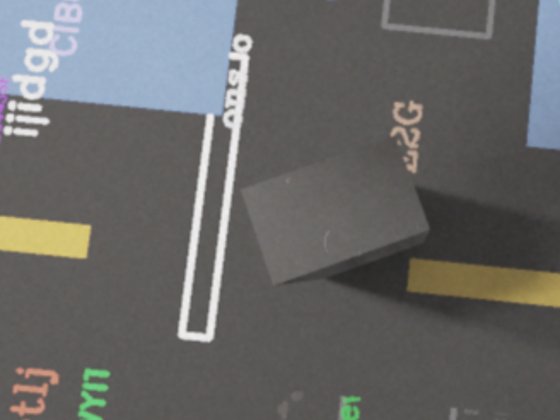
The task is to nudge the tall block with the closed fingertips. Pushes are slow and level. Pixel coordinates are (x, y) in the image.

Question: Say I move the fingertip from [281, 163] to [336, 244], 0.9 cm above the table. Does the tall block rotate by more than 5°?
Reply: Yes.
